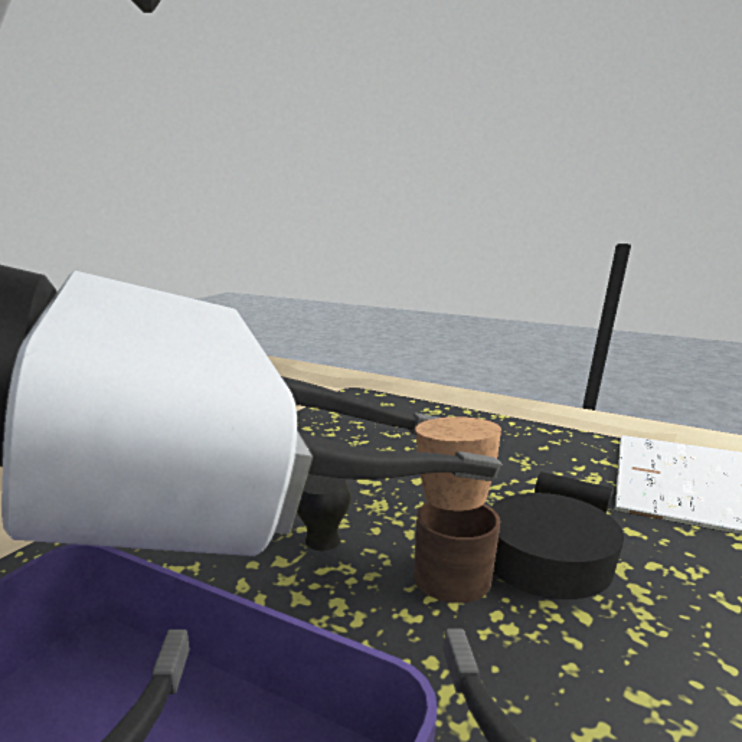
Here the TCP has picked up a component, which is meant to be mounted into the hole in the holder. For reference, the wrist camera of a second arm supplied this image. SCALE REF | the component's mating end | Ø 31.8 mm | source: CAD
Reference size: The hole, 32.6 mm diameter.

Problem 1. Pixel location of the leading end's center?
[455, 498]
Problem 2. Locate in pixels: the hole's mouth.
[458, 517]
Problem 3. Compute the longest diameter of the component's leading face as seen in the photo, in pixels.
60
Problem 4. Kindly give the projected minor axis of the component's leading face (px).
24
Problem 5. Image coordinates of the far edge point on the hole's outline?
[459, 499]
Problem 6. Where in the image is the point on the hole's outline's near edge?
[456, 537]
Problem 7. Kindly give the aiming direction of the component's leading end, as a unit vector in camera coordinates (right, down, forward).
[0.05, 0.92, 0.38]
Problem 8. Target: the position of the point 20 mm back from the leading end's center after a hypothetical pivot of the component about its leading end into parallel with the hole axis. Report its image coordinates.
[459, 455]
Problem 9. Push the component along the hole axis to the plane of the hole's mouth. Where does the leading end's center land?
[453, 519]
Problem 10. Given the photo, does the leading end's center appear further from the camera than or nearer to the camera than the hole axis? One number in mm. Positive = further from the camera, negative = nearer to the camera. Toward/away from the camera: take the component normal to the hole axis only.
-2.9
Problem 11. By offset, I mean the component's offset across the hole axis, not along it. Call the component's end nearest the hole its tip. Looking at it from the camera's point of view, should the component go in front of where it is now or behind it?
behind
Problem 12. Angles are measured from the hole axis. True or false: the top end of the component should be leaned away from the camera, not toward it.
False
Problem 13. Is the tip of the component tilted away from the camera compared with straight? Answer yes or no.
no
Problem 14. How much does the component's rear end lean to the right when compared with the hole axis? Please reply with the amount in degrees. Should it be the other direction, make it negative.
-3.3
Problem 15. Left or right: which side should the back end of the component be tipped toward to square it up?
Right
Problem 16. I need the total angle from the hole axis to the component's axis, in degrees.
6.1
